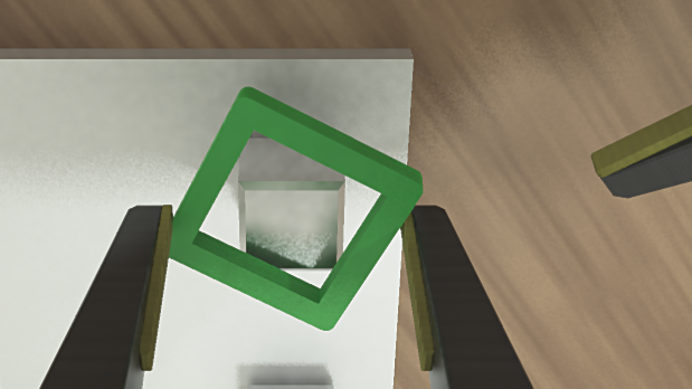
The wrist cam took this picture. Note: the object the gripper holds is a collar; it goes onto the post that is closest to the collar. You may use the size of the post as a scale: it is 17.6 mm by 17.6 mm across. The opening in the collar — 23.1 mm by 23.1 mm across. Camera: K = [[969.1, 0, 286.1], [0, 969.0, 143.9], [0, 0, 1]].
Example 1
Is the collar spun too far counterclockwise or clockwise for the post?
Clockwise

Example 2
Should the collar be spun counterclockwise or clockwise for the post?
Counterclockwise

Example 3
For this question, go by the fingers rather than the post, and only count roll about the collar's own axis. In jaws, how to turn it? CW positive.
-26.7°

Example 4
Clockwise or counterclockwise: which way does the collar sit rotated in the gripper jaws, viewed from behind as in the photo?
Clockwise

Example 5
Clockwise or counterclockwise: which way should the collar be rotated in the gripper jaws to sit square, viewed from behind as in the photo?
Counterclockwise

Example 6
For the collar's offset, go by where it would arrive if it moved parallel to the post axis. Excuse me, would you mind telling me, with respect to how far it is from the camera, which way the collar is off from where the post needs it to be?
Too near the camera

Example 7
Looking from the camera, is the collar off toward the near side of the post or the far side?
Near side

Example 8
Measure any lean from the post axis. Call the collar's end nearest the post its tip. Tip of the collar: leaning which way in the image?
Right

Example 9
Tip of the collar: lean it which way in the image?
Left
